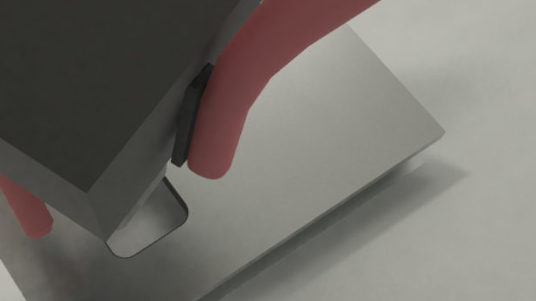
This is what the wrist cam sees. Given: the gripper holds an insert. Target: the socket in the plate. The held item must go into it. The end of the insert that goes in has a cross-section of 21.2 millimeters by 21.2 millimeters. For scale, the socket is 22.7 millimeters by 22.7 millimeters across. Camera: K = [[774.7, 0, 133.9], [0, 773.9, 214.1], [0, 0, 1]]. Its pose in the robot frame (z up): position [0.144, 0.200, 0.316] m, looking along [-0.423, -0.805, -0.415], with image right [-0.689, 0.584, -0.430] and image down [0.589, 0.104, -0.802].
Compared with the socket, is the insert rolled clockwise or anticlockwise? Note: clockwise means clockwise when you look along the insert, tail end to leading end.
anticlockwise
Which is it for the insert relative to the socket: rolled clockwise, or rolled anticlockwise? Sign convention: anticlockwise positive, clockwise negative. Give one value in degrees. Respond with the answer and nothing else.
21.5
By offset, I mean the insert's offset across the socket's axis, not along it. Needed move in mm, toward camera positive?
-2.4 mm
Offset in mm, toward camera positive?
2.4 mm
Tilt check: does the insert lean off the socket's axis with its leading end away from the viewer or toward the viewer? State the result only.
toward
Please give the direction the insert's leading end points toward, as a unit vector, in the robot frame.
[-0.18, -0.69, -0.71]
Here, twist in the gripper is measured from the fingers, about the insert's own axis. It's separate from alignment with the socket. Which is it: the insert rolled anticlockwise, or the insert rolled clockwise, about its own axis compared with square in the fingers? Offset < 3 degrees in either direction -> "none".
none
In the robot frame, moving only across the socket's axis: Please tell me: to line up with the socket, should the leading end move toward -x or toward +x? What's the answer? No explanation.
-x
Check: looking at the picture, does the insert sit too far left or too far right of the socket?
Too far left
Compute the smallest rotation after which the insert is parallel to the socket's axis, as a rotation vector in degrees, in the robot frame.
[-1, 2, -2]
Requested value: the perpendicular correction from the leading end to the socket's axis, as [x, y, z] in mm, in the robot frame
[-5.2, 1.6, 0.1]
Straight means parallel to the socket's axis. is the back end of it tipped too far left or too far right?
right
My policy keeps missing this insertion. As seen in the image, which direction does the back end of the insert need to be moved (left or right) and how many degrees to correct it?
Left, 1.6 degrees
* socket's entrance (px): [133, 205]
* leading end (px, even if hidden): [108, 178]
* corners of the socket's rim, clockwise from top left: [74, 195], [145, 151], [193, 216], [120, 262]
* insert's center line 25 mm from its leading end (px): [101, 124]
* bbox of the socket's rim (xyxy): [74, 151, 193, 262]
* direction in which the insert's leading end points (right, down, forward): [0.02, 0.39, 0.92]
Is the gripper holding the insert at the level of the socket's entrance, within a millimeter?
no
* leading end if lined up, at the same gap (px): [127, 165]
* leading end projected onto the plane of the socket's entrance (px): [116, 216]
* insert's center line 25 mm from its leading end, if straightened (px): [99, 129]
